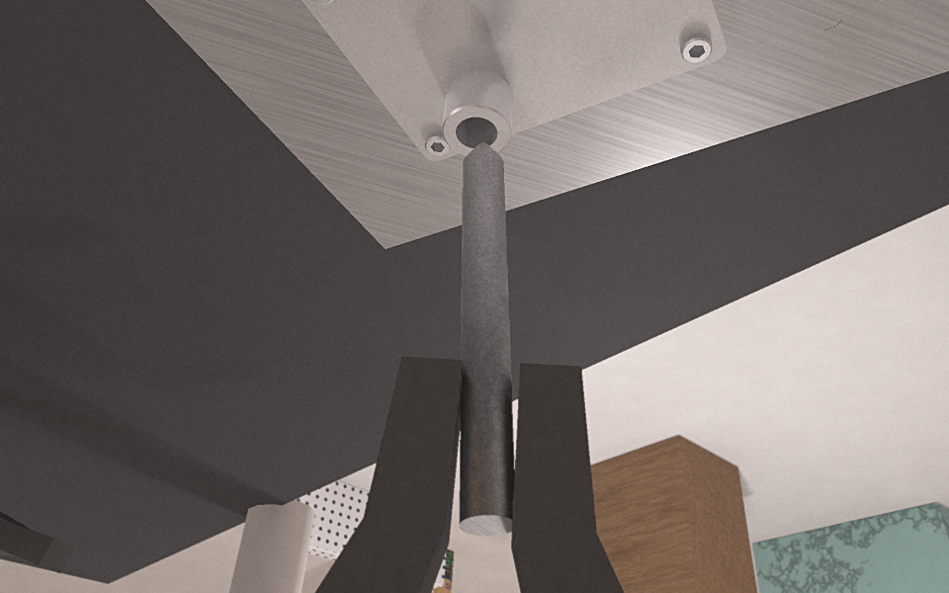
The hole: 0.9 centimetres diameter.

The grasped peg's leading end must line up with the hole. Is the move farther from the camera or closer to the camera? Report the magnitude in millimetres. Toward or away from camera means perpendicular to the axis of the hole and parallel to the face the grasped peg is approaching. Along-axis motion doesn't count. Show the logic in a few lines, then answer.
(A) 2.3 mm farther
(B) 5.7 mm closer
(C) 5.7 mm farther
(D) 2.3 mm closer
Tip at [482, 147], hole at [476, 133]
Gap along the axis ≈ 6.7 mm
Pushed straight in, it lands at [484, 125]
Its miss has a component of 8.1 px closer to the camera
Scale that way ≈ 3.56 px/mm
Offset = 8.1 / 3.56 = 2.3 mm
Answer: A
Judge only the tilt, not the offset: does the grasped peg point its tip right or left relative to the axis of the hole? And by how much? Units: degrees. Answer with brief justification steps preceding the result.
Tip at [482, 147]
50 mm back along its center line: [485, 351]
If it were straight, that would be at [468, 354]
The difference has a component of 16.6 px right
At about 5.94 px/mm, that's 16.6 / 5.94 = 2.8 mm
Its rear end leans asin(2.8 / 50) = 3° that way, so its tip points left
Answer: left, 3 deg
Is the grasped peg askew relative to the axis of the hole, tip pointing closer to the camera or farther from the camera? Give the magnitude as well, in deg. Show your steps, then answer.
Tip at [482, 147]
50 mm back along its center line: [485, 351]
If it were straight, that would be at [468, 354]
The difference has a component of 3.7 px closer to the camera
At about 3.09 px/mm, that's 3.7 / 3.09 = 1.2 mm
Its rear end leans asin(1.2 / 50) = 1° that way, so its tip points farther from the camera
Answer: farther, 1 deg
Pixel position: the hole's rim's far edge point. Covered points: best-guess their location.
[475, 148]
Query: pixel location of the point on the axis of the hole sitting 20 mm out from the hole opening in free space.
[471, 202]
